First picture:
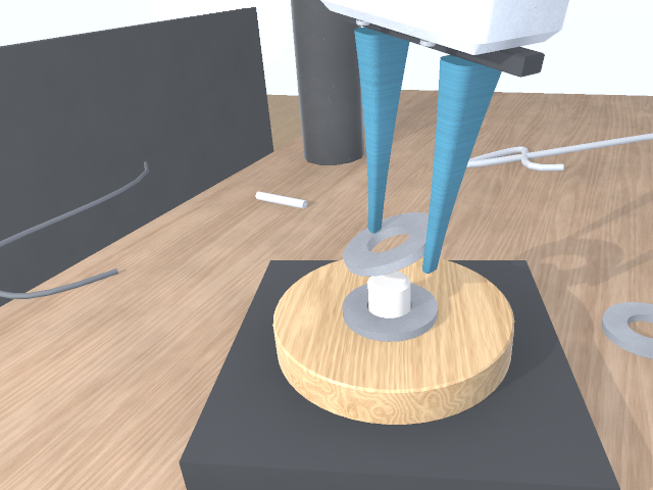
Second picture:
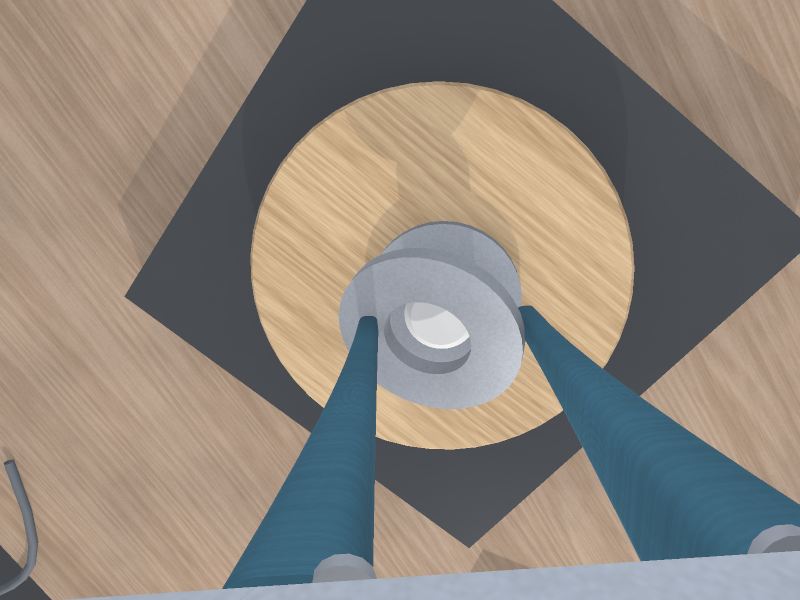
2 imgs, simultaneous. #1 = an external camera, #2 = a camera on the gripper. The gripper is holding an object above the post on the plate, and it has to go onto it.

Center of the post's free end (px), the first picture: (388, 278)
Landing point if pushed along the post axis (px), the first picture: (392, 275)
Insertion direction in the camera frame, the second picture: [0.13, -0.33, 0.94]
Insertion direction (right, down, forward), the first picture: [0.07, 0.89, 0.46]

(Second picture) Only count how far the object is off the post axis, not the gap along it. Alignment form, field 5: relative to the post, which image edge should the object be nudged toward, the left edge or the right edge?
Right edge

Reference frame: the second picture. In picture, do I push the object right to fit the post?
Yes

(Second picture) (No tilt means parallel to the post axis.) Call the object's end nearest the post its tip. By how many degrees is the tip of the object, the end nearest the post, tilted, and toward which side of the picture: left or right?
9° to the right

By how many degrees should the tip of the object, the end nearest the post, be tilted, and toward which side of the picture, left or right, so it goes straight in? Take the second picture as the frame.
9° to the left
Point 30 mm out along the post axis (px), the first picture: (387, 219)
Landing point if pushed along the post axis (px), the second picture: (436, 307)
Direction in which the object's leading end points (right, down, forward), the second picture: [0.31, -0.56, 0.77]
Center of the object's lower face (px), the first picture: (392, 247)

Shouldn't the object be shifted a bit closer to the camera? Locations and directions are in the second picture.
No

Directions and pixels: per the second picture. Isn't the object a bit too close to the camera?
Yes
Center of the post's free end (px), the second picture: (440, 317)

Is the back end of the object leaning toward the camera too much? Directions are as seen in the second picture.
No

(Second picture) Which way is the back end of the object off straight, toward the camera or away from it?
Away from the camera, by 18°.
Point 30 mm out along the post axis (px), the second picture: (431, 366)
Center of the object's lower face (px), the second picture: (431, 328)
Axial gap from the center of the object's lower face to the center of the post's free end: 15.0 mm
